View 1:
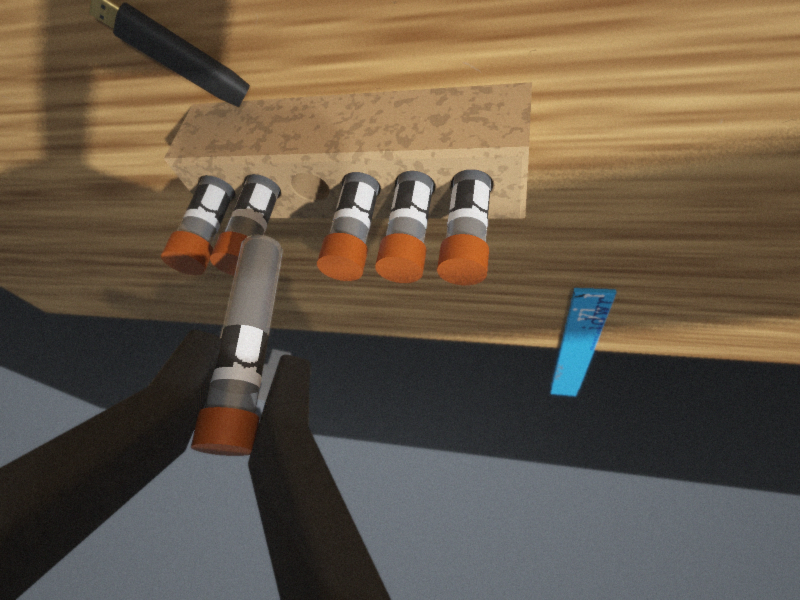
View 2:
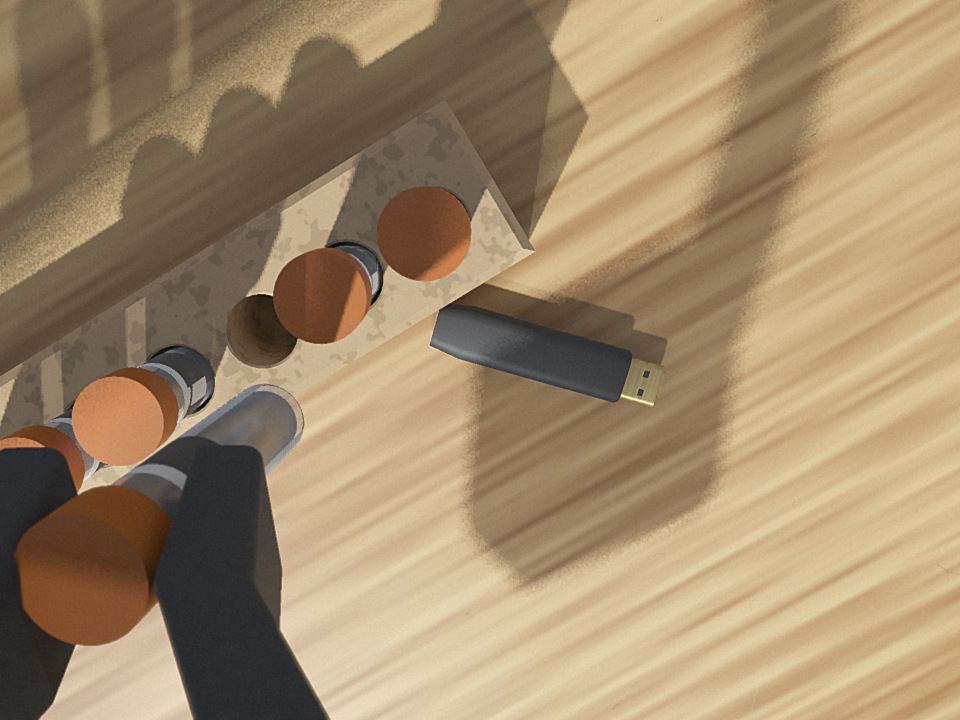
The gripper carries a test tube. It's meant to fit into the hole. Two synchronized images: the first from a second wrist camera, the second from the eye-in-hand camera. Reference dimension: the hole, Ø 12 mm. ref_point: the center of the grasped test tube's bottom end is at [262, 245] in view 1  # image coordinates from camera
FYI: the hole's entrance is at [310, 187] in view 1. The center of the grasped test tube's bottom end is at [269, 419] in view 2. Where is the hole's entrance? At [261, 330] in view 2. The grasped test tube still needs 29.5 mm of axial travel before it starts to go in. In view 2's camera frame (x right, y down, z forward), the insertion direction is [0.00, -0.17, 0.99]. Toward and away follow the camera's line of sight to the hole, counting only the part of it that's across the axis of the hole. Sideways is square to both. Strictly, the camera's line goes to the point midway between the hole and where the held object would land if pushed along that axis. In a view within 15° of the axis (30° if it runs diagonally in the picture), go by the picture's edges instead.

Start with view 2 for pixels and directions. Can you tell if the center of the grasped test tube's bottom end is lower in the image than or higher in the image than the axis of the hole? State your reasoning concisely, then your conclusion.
Tip at [269, 419], hole at [261, 330]
Gap along the axis ≈ 29.5 mm
Pushed straight in, it lands at [304, 378]
Its miss has a component of 48.6 px toward the bottom of the picture
Scale that way ≈ 5.96 px/mm
Offset = 48.6 / 5.96 = 8.2 mm
Answer: Lower

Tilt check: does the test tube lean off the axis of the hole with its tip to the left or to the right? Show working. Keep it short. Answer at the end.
Tip at [269, 419]
50 mm back along its center line: [92, 570]
If it were straight, that would be at [158, 544]
The difference has a component of 69.3 px to the left
At about 11.08 px/mm, that's 69.3 / 11.08 = 6.3 mm
Its tail end leans asin(6.3 / 50) = 7° that way, so its tip points to the right
Answer: Right

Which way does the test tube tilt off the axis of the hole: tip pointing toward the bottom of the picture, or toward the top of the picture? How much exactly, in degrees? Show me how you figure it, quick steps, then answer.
Tip at [269, 419]
50 mm back along its center line: [92, 570]
If it were straight, that would be at [158, 544]
The difference has a component of 27.4 px toward the bottom of the picture
At about 10.57 px/mm, that's 27.4 / 10.57 = 2.6 mm
Its tail end leans asin(2.6 / 50) = 3° that way, so its tip points toward the top of the picture
Answer: Up, 3°
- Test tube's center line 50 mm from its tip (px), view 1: [224, 439]
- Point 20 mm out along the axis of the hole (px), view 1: [293, 240]
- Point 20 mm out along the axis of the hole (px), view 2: [233, 349]
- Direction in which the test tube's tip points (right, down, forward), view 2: [0.12, -0.22, 0.97]
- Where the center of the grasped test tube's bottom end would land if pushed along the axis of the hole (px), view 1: [292, 162]

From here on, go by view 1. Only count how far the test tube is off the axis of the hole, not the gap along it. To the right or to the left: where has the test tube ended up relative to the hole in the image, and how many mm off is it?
To the left, 7.2 mm

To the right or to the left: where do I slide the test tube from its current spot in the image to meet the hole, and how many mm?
To the right, 7.2 mm

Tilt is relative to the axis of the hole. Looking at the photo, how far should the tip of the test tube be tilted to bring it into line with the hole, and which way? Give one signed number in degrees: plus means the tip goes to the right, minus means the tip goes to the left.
7°

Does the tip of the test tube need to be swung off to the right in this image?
Yes.
